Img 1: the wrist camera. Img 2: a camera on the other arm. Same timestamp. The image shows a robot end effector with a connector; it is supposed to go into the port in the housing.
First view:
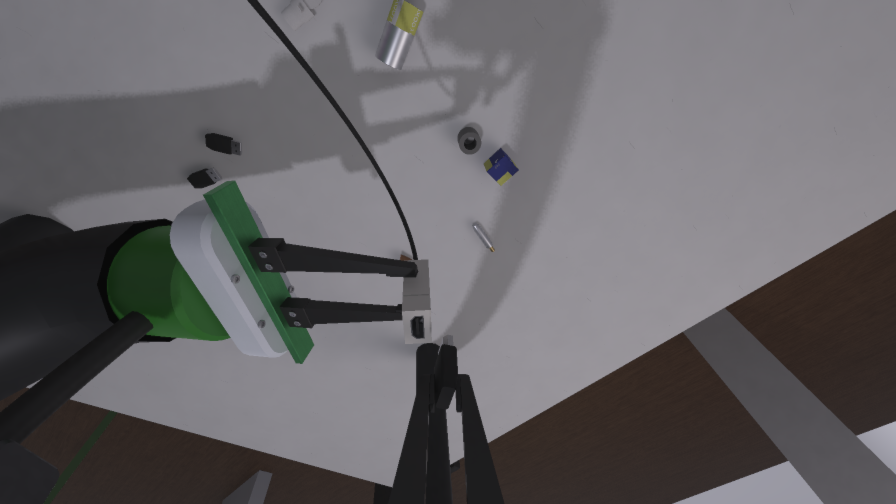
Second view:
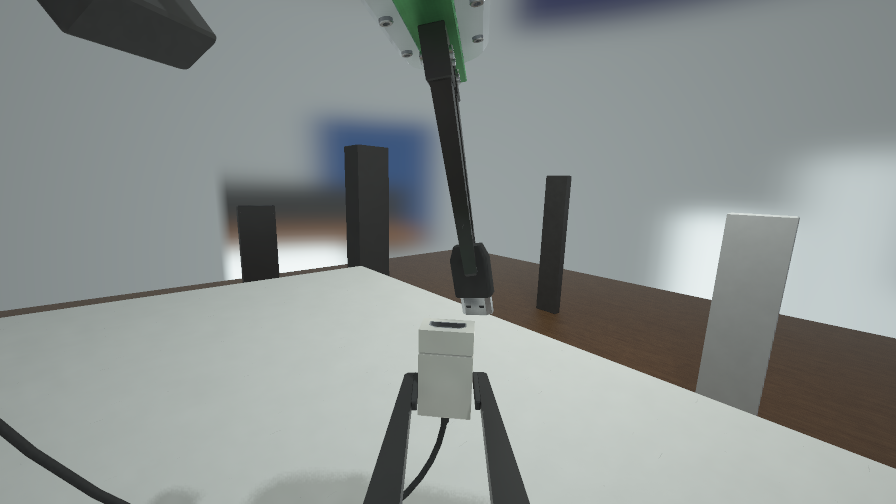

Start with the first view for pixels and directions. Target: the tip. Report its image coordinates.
(444, 345)

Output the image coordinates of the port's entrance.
(417, 327)

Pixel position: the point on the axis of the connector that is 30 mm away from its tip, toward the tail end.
(445, 393)

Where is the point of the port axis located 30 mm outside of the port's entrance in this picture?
(417, 383)

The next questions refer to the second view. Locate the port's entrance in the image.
(447, 325)

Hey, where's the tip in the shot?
(477, 313)

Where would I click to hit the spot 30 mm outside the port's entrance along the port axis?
(449, 256)

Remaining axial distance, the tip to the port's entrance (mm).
1 mm

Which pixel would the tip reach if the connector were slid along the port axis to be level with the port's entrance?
(477, 315)

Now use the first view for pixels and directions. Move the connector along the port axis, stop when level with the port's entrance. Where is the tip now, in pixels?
(444, 343)

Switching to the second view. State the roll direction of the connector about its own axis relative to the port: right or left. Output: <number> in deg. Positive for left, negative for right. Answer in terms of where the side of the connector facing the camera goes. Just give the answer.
15.1

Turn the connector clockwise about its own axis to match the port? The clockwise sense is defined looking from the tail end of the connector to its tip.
No

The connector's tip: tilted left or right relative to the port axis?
Right

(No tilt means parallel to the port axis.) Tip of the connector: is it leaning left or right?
Right.

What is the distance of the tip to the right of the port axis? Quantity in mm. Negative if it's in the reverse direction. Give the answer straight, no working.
13

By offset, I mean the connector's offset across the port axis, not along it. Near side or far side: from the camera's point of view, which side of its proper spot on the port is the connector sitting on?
Far side
